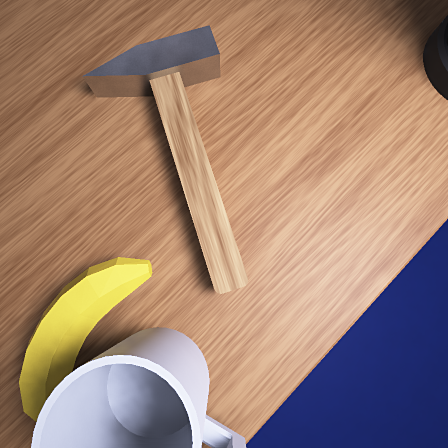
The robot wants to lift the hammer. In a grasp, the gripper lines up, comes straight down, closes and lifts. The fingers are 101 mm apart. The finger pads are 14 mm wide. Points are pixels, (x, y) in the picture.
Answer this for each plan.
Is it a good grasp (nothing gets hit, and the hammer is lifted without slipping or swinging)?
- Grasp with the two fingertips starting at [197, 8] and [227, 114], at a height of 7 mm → Yes.
